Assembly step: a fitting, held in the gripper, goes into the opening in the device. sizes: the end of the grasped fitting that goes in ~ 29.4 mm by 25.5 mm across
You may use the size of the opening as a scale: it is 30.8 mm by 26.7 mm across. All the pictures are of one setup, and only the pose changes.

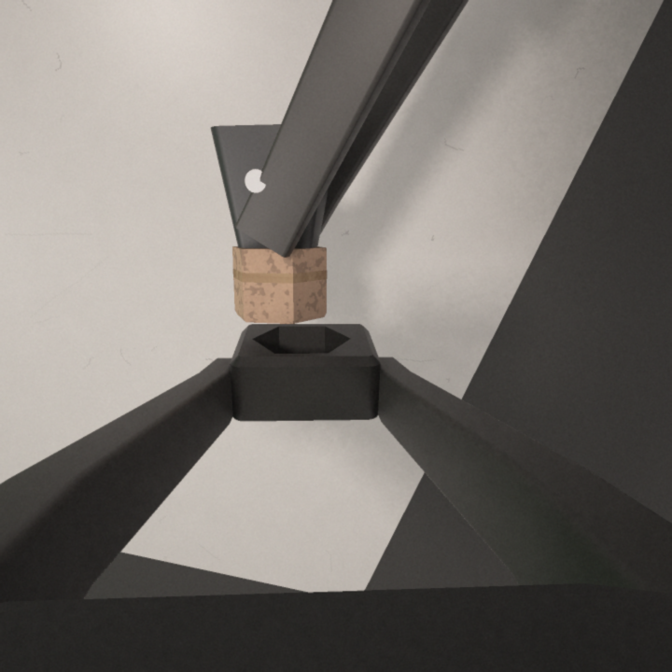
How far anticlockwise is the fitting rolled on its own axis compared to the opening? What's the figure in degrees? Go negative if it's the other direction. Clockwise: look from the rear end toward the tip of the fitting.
-12

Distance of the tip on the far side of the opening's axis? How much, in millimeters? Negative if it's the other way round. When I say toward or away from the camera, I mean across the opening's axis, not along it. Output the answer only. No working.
+2.7

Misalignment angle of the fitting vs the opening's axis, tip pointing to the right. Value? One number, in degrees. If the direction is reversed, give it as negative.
0

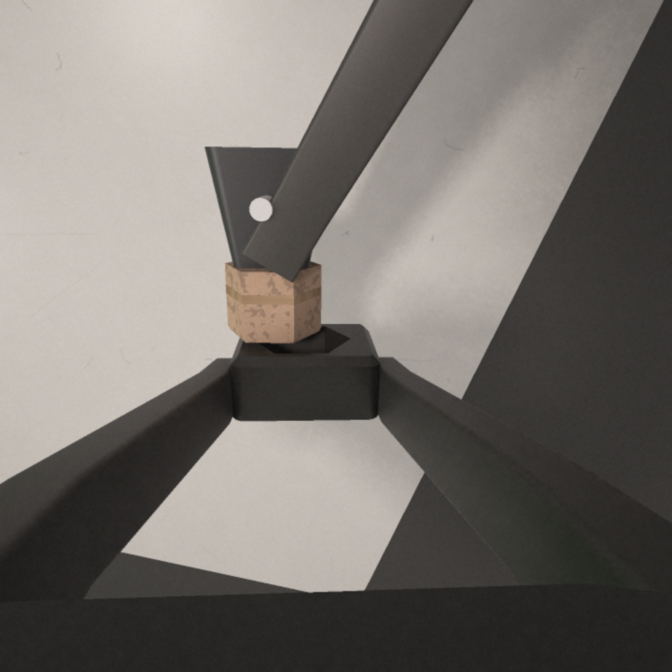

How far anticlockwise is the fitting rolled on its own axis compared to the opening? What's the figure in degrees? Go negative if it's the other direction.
-4

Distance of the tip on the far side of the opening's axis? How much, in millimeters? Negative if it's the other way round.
+4.0

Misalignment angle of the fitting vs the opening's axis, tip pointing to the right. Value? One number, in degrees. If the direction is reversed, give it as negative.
0

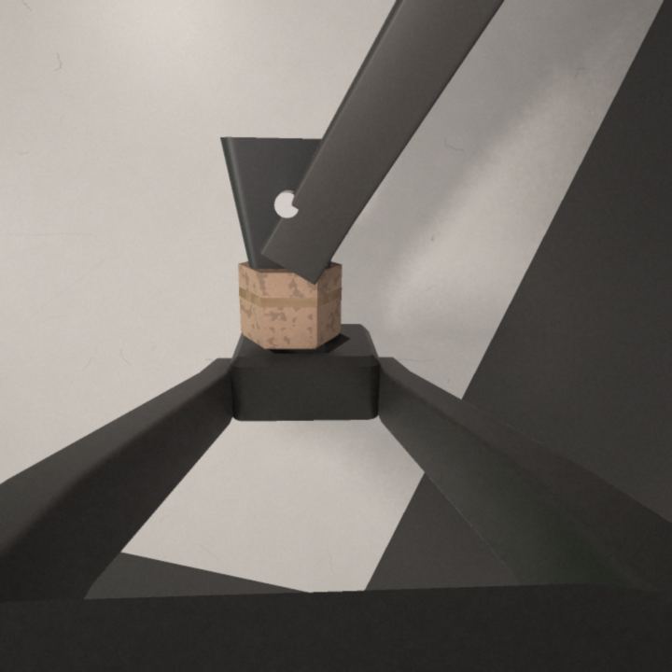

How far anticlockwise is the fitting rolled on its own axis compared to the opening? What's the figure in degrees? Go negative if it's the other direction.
0

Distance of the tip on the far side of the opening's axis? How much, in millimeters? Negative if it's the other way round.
-6.8

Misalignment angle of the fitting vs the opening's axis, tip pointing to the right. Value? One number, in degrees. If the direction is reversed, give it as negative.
0

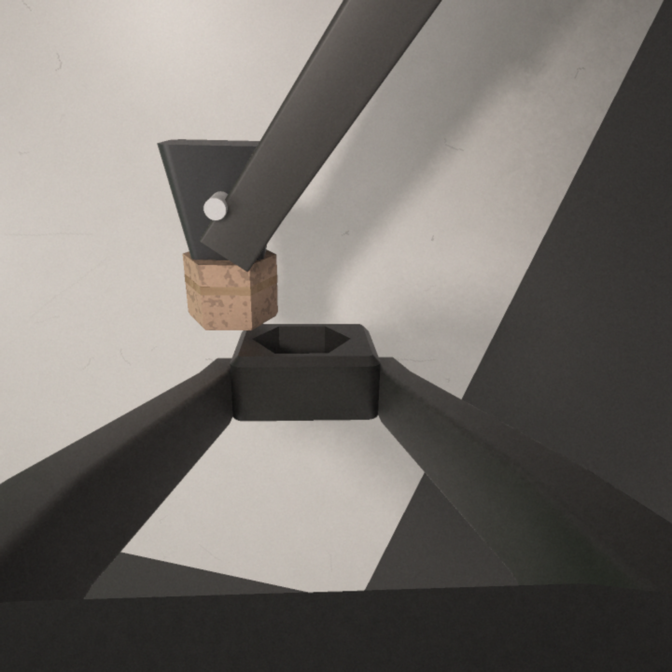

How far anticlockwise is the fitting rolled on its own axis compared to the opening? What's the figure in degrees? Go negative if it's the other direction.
0

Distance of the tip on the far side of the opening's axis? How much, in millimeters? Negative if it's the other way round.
+15.5

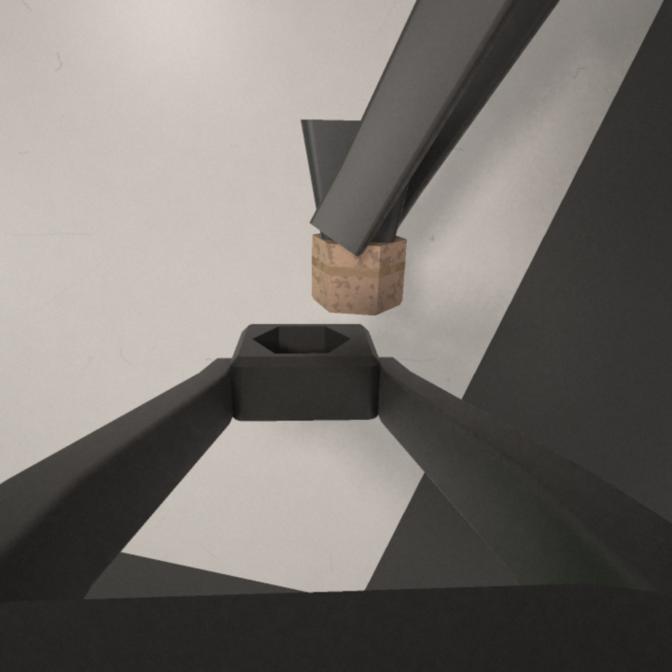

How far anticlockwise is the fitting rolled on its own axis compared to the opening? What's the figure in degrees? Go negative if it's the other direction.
-11

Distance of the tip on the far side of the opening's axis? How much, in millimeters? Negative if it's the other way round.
+9.5

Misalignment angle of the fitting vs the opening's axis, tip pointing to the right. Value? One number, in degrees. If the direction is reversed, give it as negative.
0

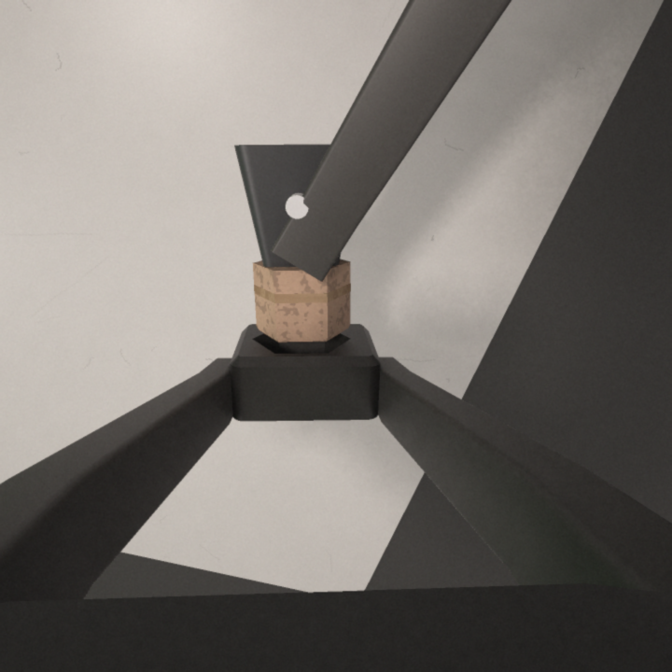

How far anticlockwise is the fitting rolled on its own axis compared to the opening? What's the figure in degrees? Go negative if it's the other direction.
-1

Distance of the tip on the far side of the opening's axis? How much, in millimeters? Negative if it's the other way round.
+2.1

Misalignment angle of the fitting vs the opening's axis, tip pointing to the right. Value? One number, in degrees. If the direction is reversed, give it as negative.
+1

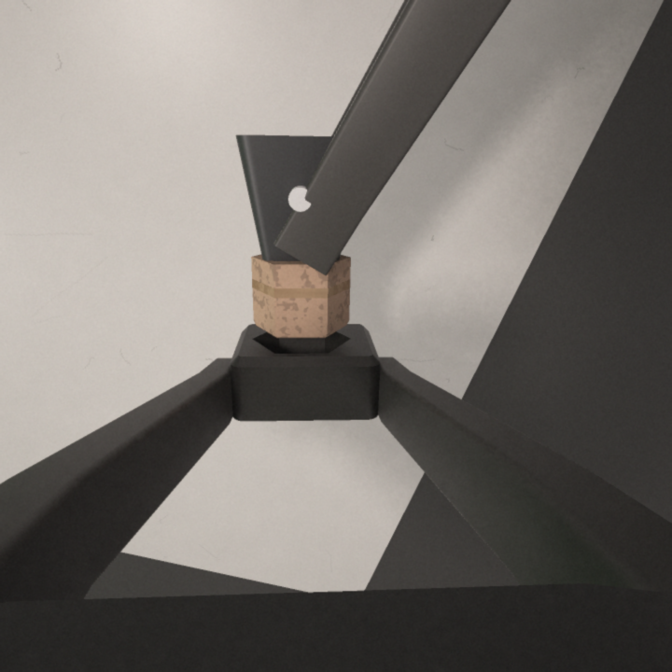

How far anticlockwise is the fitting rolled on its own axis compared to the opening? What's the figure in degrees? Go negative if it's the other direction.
0

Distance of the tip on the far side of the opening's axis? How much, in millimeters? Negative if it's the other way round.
0.0

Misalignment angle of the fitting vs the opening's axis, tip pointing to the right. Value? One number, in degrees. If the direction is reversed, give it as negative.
0

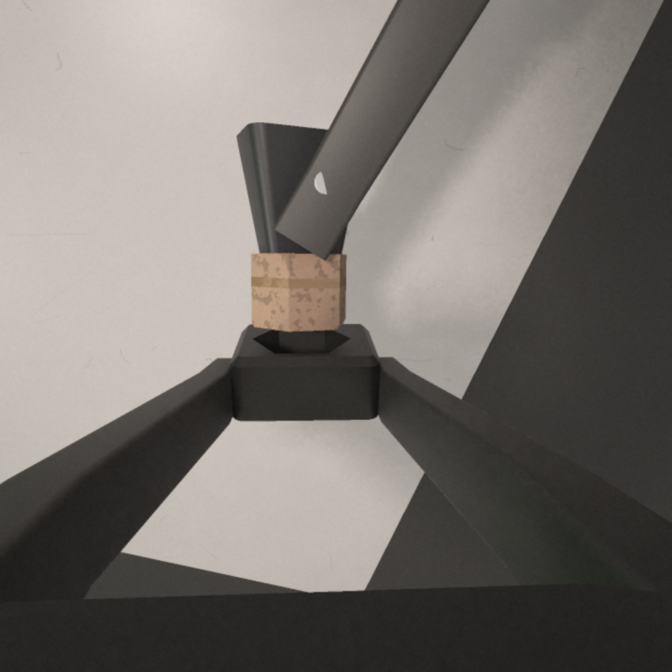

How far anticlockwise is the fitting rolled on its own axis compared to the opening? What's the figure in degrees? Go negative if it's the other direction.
+18

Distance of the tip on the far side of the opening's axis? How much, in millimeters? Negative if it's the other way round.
-4.3

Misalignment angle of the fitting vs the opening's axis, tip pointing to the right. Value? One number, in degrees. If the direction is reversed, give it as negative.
0
